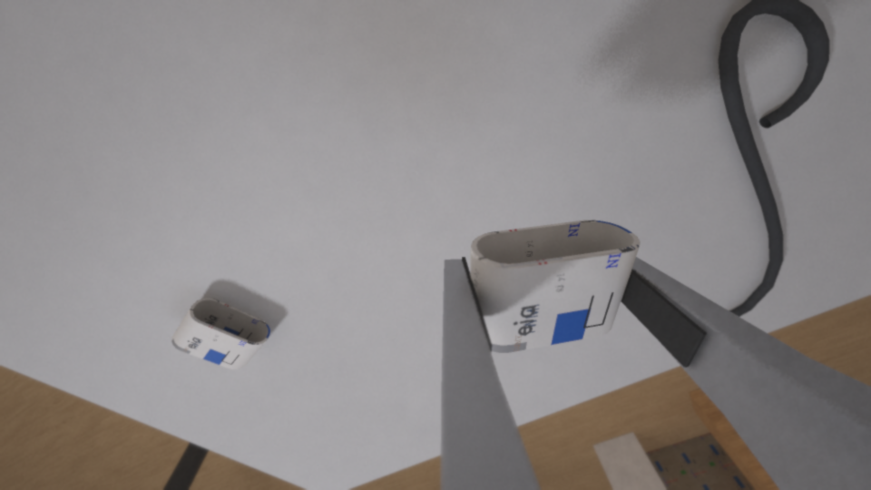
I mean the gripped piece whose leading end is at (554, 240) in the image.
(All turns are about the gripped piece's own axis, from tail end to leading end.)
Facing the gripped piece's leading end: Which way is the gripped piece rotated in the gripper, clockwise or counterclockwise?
counterclockwise
